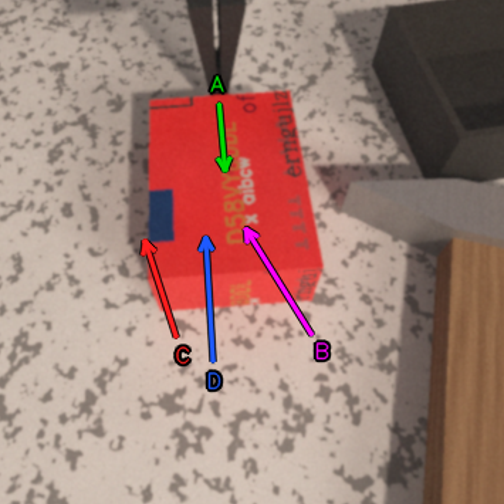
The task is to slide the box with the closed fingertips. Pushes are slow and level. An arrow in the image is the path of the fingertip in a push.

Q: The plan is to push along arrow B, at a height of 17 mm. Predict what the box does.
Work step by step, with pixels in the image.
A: The push goes from (311, 334) to (246, 229).
In the image, it goes mostly up.
The center of mass is at (227, 196).
The push's line passes through the center of mass.
Pushing up, through the center of mass, slides it with almost no turn.
Answer: It slides along with almost no turn.
